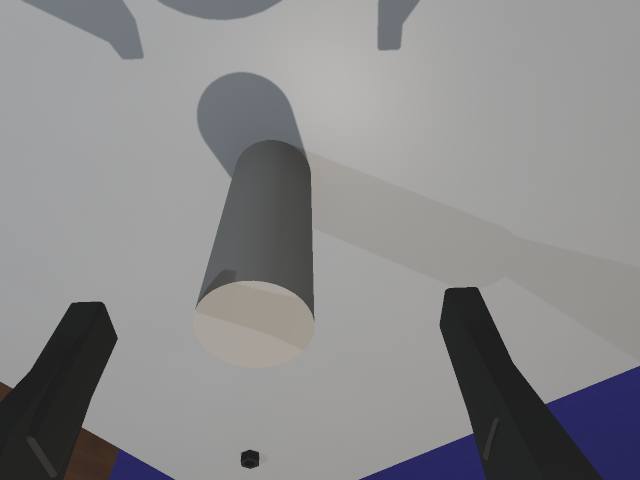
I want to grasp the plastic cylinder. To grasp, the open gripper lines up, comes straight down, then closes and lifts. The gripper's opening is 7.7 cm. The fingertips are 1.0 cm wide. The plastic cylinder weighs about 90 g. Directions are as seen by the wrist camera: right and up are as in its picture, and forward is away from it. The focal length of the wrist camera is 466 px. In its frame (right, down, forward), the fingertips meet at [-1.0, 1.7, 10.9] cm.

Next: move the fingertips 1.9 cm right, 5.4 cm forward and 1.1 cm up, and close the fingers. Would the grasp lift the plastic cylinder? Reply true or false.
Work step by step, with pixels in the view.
Open fingertips: [235, 263] and [455, 255]
Their height above the table: 6.9 cm
Way in: a finger hits the plastic cylinder at [222, 339].
Answer: false

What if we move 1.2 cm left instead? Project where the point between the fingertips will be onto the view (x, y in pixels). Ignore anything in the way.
[223, 314]
